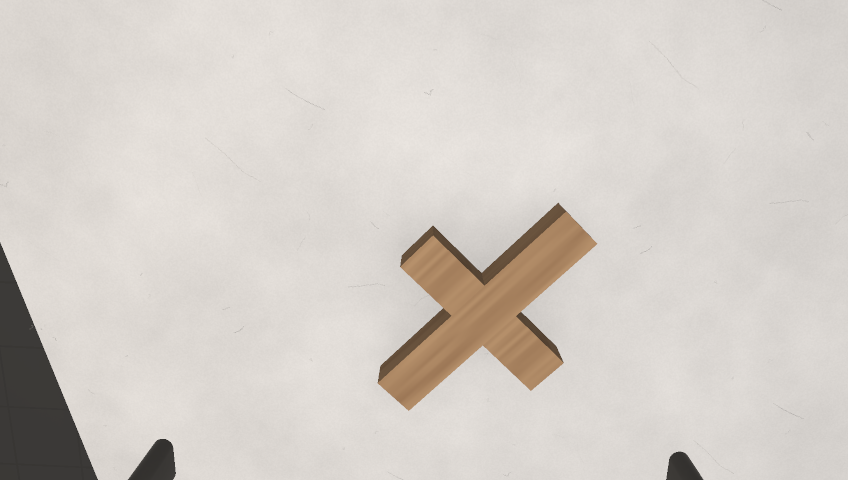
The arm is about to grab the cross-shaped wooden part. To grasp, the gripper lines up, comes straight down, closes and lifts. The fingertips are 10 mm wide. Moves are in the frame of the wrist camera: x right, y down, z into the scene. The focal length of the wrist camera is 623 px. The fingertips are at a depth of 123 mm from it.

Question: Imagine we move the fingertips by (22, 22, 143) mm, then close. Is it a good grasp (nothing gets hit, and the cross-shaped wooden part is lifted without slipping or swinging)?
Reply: No.

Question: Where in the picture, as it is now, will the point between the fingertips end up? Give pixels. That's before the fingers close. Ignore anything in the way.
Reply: (474, 394)
